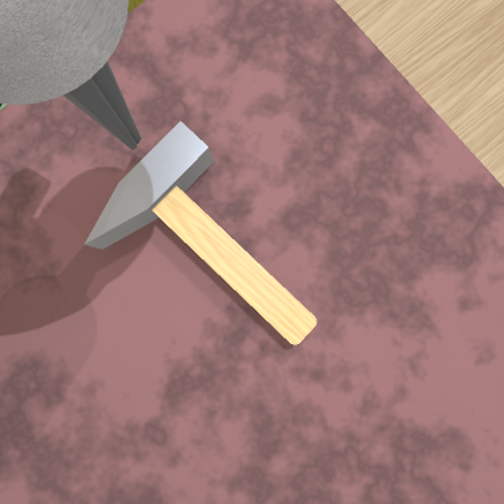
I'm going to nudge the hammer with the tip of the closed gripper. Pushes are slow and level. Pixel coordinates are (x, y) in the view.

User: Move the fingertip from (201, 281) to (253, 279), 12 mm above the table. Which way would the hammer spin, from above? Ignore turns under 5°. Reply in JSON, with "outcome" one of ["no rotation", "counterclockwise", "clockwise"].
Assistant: {"outcome": "counterclockwise"}
